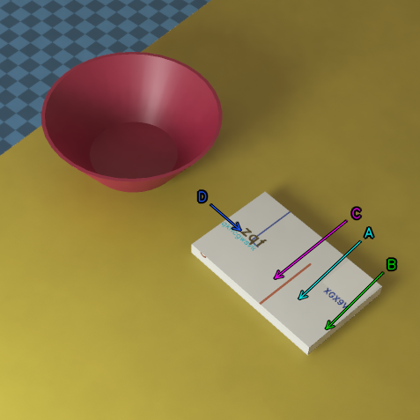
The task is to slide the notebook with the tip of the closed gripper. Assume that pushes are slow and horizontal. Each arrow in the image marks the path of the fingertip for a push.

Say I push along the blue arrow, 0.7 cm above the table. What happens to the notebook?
It slides along with almost no turn.
